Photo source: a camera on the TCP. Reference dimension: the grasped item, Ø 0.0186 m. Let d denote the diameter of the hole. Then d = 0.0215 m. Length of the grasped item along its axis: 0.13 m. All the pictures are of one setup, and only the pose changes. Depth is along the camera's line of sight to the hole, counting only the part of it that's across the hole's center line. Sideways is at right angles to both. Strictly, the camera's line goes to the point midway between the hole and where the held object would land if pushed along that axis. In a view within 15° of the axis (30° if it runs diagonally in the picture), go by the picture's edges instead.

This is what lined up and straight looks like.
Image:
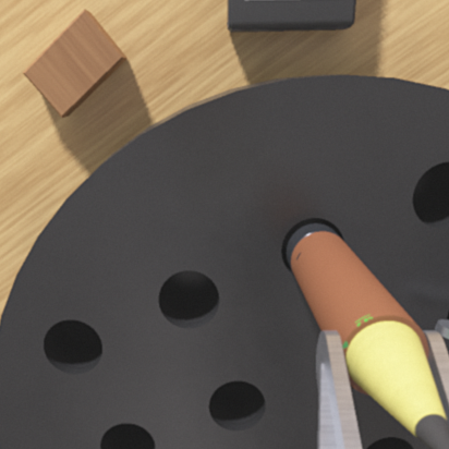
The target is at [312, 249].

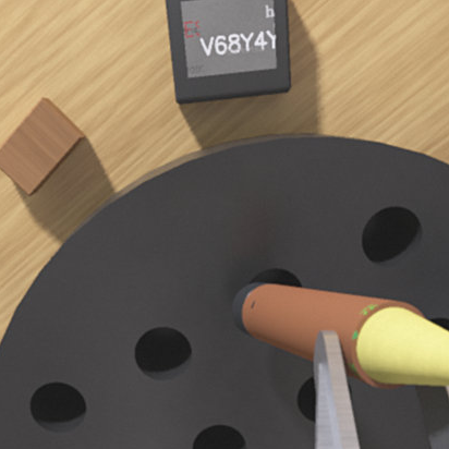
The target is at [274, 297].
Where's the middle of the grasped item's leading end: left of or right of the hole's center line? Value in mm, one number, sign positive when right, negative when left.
-7.3

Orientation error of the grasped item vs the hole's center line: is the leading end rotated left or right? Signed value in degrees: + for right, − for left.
-15

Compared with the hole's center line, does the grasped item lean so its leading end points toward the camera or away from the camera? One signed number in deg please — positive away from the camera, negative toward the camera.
6

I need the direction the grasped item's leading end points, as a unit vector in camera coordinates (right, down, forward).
[-0.23, -0.17, 0.96]

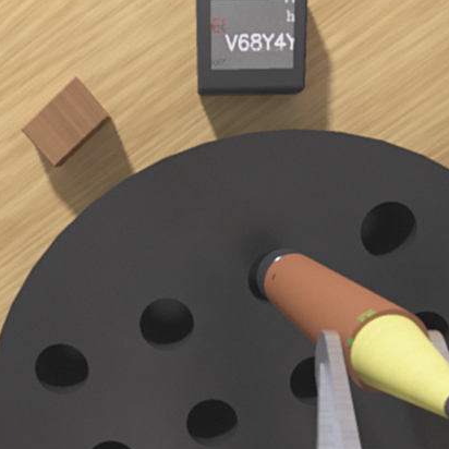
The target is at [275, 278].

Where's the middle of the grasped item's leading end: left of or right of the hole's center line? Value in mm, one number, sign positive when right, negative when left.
-1.8

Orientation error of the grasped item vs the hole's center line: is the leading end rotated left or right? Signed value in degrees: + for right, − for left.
-5

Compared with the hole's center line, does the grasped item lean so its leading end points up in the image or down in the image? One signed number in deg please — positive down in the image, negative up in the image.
0

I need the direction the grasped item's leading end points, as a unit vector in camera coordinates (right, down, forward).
[-0.12, -0.31, 0.94]

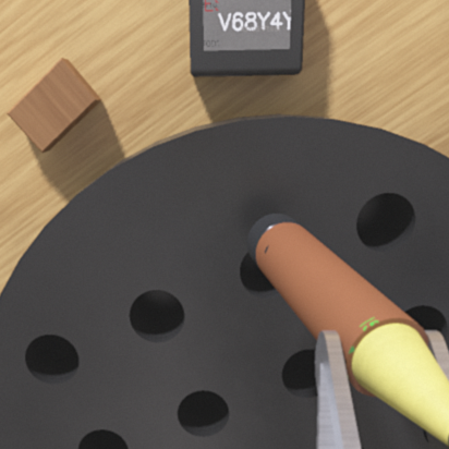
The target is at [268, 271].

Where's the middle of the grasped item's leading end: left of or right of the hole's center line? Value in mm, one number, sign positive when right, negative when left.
-1.2

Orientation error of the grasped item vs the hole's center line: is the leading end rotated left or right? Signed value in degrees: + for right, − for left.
-10

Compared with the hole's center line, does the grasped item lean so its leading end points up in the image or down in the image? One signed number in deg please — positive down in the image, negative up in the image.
-4

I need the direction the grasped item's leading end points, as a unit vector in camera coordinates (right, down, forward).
[-0.17, -0.45, 0.88]

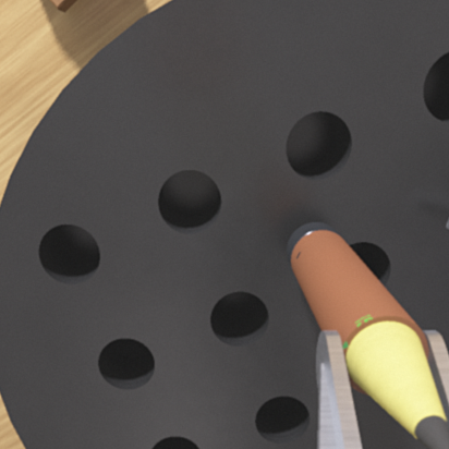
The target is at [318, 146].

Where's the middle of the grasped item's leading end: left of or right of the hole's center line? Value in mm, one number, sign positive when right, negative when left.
-0.4

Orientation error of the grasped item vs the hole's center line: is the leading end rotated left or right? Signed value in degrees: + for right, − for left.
0

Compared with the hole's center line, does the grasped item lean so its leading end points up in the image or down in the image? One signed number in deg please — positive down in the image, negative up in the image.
0

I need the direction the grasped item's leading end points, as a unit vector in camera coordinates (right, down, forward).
[0.00, -0.42, 0.91]

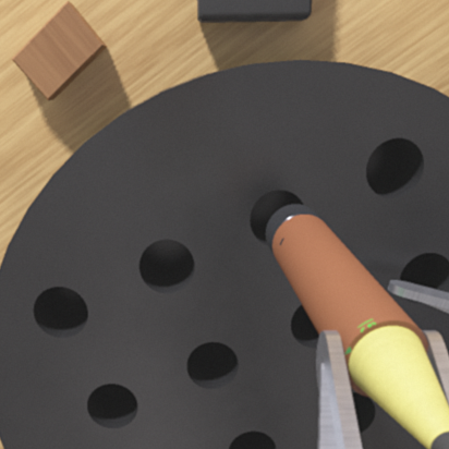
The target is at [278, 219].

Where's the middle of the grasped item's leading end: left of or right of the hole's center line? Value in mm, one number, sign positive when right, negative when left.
0.1

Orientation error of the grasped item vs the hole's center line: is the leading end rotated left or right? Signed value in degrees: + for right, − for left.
-3

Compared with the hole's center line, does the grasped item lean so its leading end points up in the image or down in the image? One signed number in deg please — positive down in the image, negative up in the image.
-5

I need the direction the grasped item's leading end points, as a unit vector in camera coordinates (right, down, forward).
[-0.09, -0.49, 0.87]

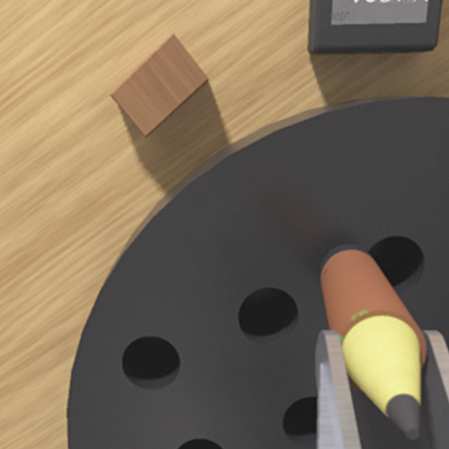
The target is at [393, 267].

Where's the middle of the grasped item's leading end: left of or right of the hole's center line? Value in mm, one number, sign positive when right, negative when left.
-16.4

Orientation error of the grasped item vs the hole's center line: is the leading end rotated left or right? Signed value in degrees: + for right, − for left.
8

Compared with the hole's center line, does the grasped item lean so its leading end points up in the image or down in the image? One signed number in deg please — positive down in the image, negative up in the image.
4

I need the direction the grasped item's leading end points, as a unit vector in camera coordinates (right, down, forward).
[0.14, -0.33, 0.93]

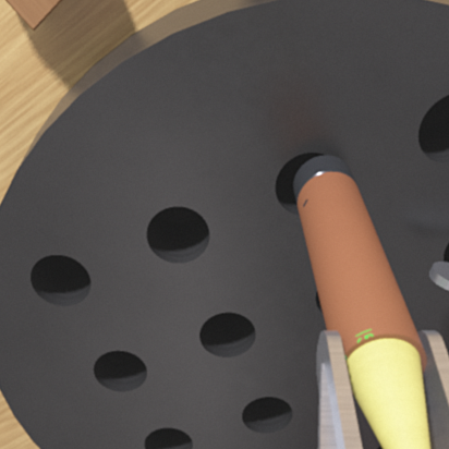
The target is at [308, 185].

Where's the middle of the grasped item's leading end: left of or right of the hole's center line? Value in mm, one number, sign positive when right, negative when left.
4.3

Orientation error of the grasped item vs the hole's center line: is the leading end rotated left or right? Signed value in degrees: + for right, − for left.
1

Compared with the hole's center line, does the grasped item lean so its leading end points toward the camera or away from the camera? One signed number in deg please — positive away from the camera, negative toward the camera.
-1

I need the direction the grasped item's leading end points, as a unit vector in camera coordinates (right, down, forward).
[0.01, -0.66, 0.75]
